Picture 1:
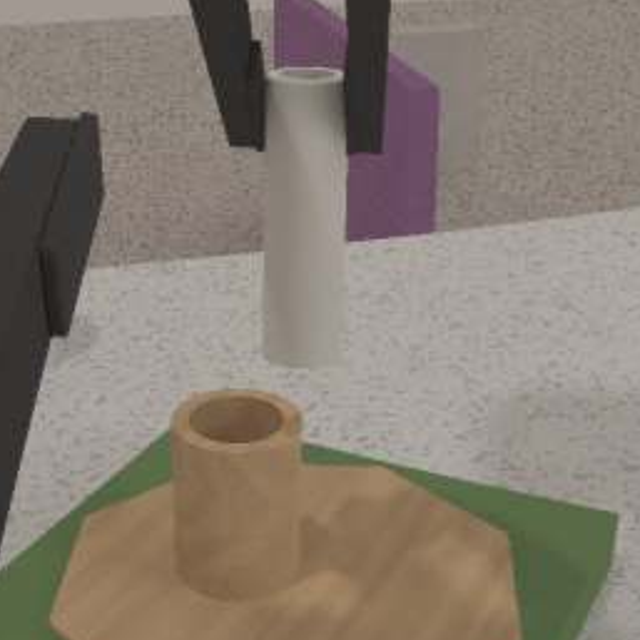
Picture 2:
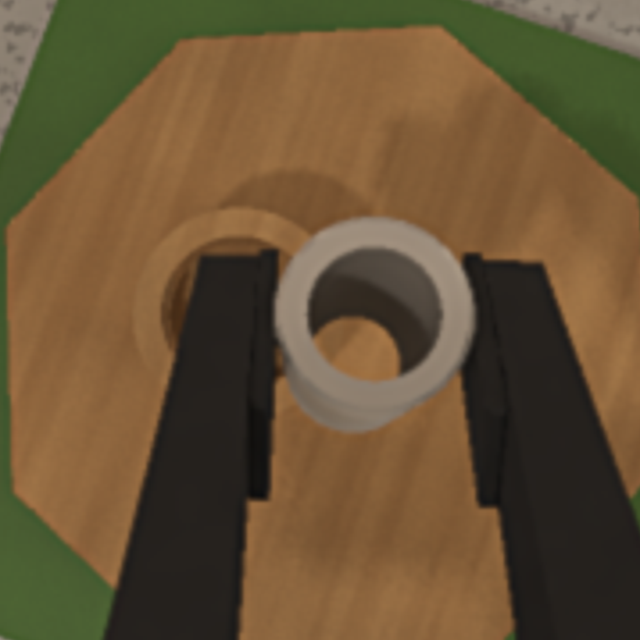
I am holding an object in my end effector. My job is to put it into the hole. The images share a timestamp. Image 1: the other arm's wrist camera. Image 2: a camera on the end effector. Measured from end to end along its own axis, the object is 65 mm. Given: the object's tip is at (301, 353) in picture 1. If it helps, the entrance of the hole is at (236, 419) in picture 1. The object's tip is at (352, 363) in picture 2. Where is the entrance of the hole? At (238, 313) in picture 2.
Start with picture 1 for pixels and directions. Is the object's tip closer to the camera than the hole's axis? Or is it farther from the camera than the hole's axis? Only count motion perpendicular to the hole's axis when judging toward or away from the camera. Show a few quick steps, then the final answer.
Tip at (301, 353), hole at (236, 419)
Gap along the axis ≈ 22.6 mm
Pushed straight in, it lands at (300, 438)
Its miss has a component of 18.7 px closer to the camera
Scale that way ≈ 2.08 px/mm
Offset = 18.7 / 2.08 = 9.0 mm
Final answer: closer

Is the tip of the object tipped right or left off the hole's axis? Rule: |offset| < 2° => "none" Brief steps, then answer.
Tip at (301, 353)
50 mm back along its center line: (306, 142)
If it were straight, that would be at (304, 148)
The difference has a component of 2.3 px right
At about 4.57 px/mm, that's 2.3 / 4.57 = 0.5 mm
Its tail end leans asin(0.5 / 50) = 1° that way, so its tip points left
Final answer: none

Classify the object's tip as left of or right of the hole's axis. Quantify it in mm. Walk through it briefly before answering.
Tip at (301, 353), hole at (236, 419)
Gap along the axis ≈ 22.6 mm
Pushed straight in, it lands at (300, 438)
Its miss has a component of 64.2 px right
Scale that way ≈ 4.19 px/mm
Offset = 64.2 / 4.19 = 15.3 mm
Final answer: right, 15.3 mm

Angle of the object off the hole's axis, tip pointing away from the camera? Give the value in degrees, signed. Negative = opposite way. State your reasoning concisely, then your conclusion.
If it were straight, the object would be seen about 63° from end-on
It's seen about 68° from end-on
Its tail end leans 68 - 63 = 5° farther from the camera, so its tip points closer to the camera
Final answer: -5
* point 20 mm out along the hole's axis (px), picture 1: (236, 346)
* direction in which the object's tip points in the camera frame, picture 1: [-0.01, 0.99, 0.16]
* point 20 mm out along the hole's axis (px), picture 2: (232, 310)
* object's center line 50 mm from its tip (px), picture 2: (367, 329)
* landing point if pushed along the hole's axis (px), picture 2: (347, 361)
